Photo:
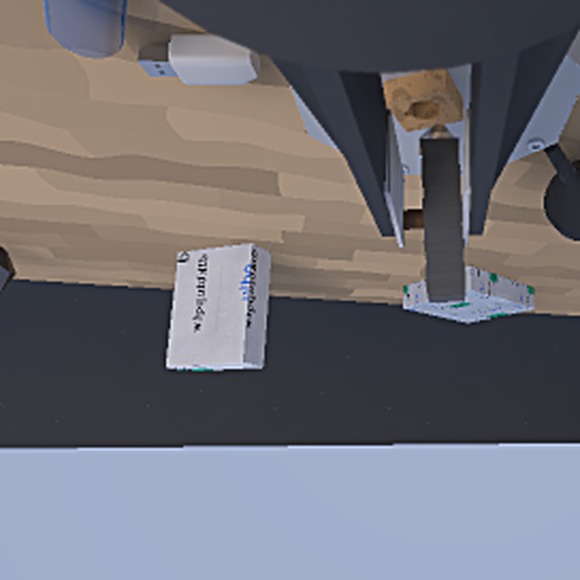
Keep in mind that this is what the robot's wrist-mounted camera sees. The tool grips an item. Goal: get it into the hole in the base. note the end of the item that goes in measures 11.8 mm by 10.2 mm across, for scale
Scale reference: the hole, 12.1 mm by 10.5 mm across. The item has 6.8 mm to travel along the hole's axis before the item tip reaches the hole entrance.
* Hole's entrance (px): (424, 111)
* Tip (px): (439, 127)
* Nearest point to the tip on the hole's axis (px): (424, 130)
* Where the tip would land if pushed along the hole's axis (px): (439, 108)
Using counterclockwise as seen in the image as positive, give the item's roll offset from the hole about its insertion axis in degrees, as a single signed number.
-19
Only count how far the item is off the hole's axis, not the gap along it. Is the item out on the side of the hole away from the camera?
No
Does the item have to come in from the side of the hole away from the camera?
No
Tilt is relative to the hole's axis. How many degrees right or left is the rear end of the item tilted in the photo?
2° right.
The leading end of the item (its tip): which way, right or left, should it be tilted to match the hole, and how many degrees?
Right, 2°
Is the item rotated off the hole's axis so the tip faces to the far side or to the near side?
Near side
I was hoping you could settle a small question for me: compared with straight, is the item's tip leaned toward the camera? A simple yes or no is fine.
Yes
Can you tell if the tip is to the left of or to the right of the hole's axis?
Right
